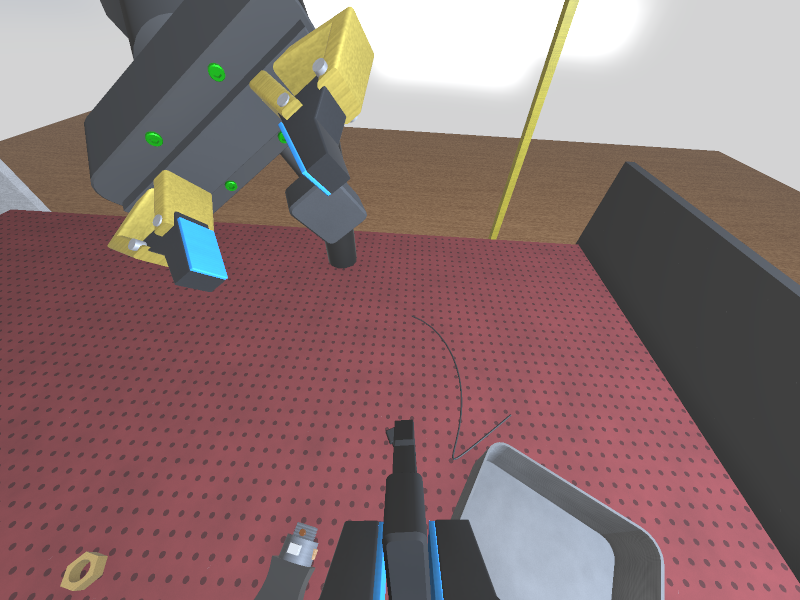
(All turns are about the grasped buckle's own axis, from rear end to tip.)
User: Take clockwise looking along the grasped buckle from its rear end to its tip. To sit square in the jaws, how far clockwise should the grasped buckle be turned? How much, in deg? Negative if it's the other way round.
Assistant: 3
